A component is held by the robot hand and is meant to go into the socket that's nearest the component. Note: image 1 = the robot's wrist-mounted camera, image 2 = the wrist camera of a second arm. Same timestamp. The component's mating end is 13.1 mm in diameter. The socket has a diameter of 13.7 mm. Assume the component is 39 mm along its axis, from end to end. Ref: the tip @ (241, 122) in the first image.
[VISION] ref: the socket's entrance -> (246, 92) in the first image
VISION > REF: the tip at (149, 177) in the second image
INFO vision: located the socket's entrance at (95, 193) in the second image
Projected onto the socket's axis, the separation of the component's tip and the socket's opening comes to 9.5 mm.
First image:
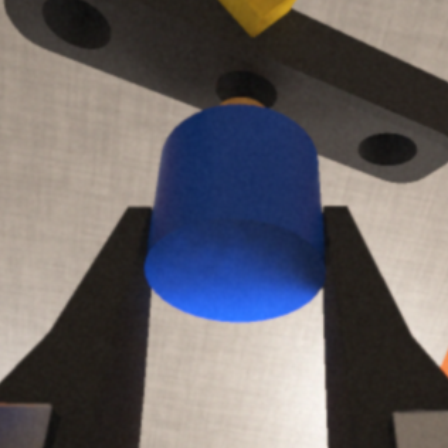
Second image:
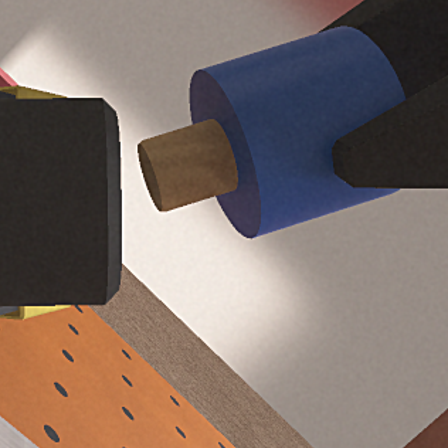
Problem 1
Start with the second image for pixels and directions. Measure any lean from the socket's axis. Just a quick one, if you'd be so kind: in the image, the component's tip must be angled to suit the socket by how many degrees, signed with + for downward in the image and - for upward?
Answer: -17°
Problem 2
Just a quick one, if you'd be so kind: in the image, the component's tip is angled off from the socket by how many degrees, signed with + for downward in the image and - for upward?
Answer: +17°
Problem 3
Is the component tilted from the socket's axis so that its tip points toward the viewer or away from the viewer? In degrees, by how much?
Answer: 2° toward
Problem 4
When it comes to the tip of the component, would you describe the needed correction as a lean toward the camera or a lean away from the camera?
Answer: Away
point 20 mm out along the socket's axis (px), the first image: (230, 173)
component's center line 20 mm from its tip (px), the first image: (238, 194)
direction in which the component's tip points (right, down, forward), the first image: [0.04, -0.85, 0.53]
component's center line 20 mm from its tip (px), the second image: (257, 143)
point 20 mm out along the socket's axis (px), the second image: (209, 191)
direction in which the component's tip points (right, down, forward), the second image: [-0.95, 0.30, -0.04]
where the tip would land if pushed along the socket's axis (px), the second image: (95, 178)
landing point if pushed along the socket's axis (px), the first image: (248, 85)
